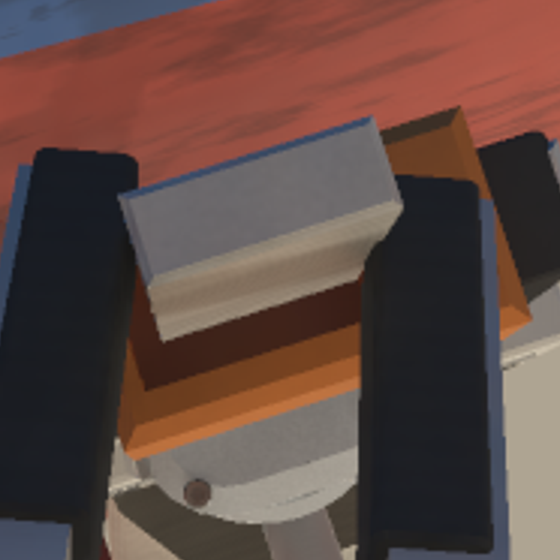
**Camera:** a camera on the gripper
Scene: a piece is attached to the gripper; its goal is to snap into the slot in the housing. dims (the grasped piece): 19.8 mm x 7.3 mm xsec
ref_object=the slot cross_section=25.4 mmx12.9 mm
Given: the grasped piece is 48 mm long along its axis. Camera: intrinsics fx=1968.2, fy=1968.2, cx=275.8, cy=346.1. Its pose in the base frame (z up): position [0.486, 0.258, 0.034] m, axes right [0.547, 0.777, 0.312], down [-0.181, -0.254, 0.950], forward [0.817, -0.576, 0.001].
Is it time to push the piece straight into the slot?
Yes. It's lined up and straight, so slide it straight in.

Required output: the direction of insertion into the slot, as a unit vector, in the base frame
[0.78, -0.62, 0.08]

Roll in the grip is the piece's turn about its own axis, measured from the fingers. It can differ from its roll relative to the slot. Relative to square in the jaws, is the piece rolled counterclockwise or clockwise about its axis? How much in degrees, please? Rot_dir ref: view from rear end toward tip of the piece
counterclockwise, 22°

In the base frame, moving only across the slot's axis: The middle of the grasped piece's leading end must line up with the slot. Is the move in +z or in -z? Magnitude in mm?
+z, 0.6 mm

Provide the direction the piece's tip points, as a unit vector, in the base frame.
[0.78, -0.62, 0.07]

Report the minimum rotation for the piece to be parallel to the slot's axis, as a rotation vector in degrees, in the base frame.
[0, 0, 0]
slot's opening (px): (244, 293)
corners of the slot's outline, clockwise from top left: (105, 271), (343, 195), (382, 315), (144, 392)
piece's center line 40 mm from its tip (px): (258, 215)
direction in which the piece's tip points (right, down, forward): [-0.04, 0.08, 1.00]

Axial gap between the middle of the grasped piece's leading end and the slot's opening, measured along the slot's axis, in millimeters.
Can't tell exactly when looking along the axis: about 0 to 17 mm. A look from the side would settle it.
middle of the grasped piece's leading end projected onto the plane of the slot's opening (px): (246, 286)
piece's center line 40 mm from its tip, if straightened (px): (255, 210)
